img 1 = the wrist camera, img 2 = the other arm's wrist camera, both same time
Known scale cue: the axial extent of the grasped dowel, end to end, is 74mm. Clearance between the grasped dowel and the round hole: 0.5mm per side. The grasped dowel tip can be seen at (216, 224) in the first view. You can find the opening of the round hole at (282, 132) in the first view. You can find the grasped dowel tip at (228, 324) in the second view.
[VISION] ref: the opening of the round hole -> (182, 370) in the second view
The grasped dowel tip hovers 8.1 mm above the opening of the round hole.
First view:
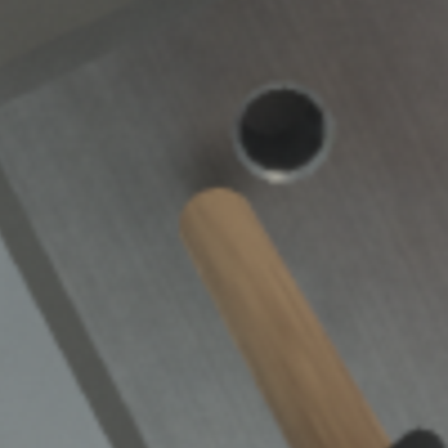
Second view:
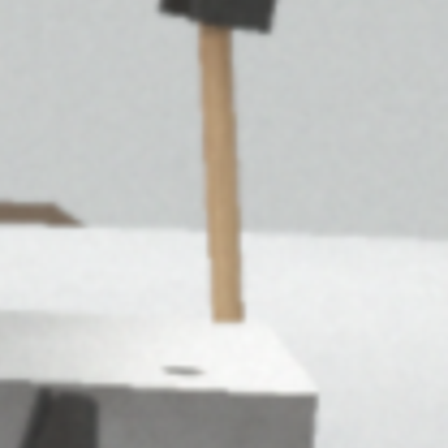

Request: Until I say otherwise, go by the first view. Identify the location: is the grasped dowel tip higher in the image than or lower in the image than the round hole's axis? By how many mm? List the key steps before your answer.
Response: Tip at (216, 224), round hole at (282, 132)
Gap along the axis ≈ 8.1 mm
Pushed straight in, it lands at (212, 202)
Its miss has a component of 68.6 px down in the image
Scale that way ≈ 11.66 px/mm
Offset = 68.6 / 11.66 = 5.9 mm
=> 5.9 mm lower
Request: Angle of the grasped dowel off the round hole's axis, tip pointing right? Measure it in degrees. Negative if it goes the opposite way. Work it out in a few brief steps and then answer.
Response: Tip at (216, 224)
30 mm back along its center line: (306, 385)
If it were straight, that would be at (231, 321)
The difference has a component of 74.8 px right
At about 14.37 px/mm, that's 74.8 / 14.37 = 5.2 mm
Its rear end leans asin(5.2 / 30) = 10° that way, so its tip points left
=> -10
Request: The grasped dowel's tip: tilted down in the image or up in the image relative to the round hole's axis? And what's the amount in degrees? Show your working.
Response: Tip at (216, 224)
30 mm back along its center line: (306, 385)
If it were straight, that would be at (231, 321)
The difference has a component of 69.0 px down in the image
At about 13.79 px/mm, that's 69.0 / 13.79 = 5.0 mm
Its rear end leans asin(5.0 / 30) = 10° that way, so its tip points up in the image
=> 10° up
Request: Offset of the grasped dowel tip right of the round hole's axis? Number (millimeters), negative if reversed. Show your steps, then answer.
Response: Tip at (216, 224), round hole at (282, 132)
Gap along the axis ≈ 8.1 mm
Pushed straight in, it lands at (212, 202)
Its miss has a component of 71.0 px left
Scale that way ≈ 11.98 px/mm
Offset = 71.0 / 11.98 = 5.9 mm
=> -5.9
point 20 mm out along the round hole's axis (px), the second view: (190, 258)
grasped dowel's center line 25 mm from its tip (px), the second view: (221, 184)
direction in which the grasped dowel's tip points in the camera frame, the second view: [0.04, 1.00, 0.02]
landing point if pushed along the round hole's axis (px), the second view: (224, 369)
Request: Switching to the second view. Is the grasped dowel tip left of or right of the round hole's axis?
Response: right
